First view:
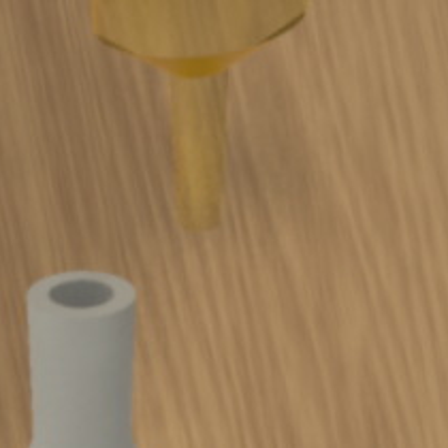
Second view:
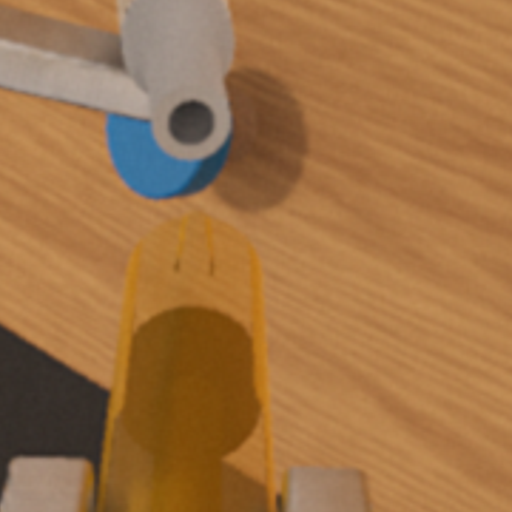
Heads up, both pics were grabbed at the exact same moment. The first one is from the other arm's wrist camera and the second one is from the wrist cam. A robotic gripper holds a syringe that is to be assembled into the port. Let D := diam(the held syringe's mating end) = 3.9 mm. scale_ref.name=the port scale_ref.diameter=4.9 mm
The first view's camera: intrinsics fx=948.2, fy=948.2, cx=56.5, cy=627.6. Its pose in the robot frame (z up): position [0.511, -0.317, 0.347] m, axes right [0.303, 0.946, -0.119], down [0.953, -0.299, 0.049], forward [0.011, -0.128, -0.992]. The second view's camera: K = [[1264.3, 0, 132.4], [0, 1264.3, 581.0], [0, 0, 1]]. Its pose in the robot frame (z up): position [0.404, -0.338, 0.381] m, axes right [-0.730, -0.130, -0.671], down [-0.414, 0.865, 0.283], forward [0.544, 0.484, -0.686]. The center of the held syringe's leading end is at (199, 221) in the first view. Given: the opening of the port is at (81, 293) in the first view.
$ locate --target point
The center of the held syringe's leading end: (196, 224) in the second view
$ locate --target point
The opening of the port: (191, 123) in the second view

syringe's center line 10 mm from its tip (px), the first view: (198, 74)
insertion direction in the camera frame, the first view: [0.03, 0.73, 0.68]
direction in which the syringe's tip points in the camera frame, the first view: [0.12, 0.63, 0.77]
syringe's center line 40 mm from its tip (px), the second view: (189, 426)
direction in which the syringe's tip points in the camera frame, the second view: [0.05, -0.63, 0.78]
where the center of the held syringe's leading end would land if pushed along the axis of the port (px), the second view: (193, 204)
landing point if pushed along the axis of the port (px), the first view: (195, 274)
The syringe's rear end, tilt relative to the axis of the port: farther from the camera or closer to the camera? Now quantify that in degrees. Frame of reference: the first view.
closer, 8°
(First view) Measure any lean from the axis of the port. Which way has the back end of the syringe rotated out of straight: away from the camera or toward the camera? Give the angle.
Toward the camera, 8°
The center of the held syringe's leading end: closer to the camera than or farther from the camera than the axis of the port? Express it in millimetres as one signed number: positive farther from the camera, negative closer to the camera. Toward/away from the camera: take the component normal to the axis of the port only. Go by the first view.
3.6
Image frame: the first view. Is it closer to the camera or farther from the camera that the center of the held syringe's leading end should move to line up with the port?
closer
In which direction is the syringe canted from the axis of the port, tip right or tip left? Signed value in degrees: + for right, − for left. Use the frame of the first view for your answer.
5
